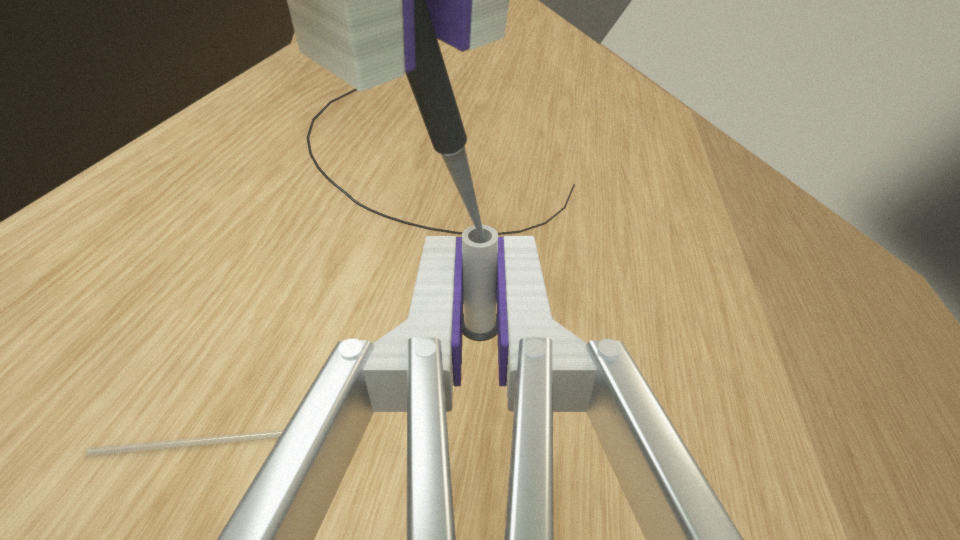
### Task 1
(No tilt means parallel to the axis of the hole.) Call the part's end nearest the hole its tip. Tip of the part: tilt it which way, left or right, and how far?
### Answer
11.8° to the left
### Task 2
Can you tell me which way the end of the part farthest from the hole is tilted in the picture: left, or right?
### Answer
Left
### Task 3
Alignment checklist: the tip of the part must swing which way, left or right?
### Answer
left
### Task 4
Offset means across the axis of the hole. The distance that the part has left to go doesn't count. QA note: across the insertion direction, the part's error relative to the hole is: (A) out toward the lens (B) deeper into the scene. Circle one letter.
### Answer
A
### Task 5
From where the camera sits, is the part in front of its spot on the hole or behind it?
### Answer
in front
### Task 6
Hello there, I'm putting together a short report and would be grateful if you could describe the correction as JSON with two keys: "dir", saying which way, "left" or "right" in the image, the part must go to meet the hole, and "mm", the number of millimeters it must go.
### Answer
{"dir": "left", "mm": 1}
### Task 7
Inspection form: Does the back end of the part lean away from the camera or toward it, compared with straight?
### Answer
The back end leans 13.2° toward the camera.
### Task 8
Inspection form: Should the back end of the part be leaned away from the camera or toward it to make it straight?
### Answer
The back end should be leaned 13.2° away from the camera.
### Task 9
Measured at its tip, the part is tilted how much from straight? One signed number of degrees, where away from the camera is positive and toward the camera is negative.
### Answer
+13.2°
